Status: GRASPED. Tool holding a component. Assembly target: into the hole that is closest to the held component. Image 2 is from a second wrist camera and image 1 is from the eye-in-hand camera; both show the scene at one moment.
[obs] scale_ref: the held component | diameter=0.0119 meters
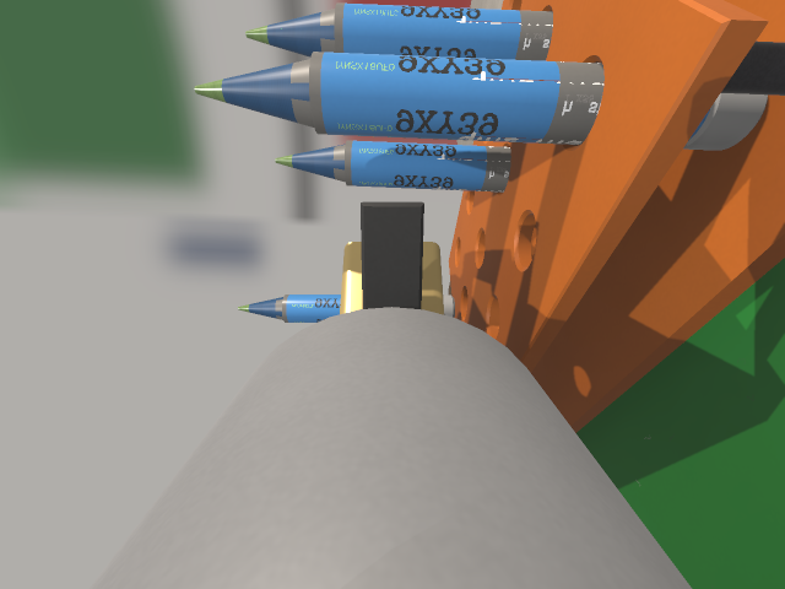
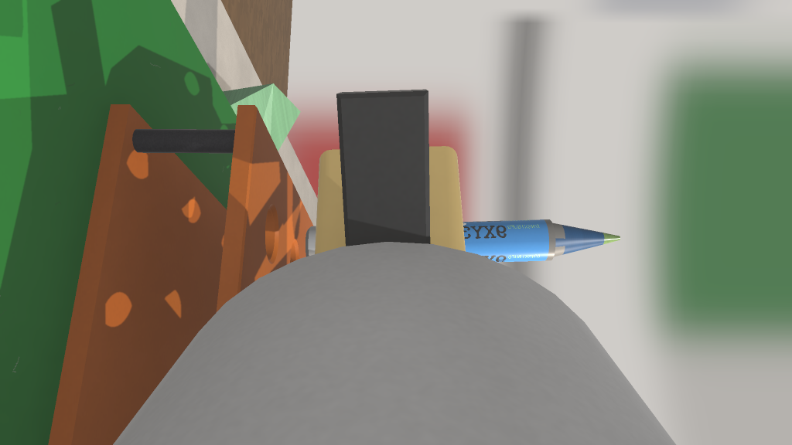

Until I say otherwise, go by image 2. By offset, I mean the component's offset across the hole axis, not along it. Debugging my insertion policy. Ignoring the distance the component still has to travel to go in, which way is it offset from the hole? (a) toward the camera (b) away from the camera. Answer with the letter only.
b
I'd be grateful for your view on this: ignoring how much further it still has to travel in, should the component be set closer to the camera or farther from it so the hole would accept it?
closer
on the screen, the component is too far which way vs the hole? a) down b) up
b
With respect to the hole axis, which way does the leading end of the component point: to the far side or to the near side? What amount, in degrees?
1 degree to the far side
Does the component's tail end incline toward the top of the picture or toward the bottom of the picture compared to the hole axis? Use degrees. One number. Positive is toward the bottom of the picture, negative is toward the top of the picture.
-2
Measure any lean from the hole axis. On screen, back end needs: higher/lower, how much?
Lower, 2°
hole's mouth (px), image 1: (464, 302)
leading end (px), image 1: (453, 309)
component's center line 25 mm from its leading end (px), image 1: (392, 308)
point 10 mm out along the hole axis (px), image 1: (439, 301)
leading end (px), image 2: (308, 246)
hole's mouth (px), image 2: (294, 263)
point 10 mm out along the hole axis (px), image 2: (329, 263)
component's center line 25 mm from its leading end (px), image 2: (394, 244)
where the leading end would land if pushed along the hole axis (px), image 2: (296, 246)
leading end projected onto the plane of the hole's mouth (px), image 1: (461, 309)
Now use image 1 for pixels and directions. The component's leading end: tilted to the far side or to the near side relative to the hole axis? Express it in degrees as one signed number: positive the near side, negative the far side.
0
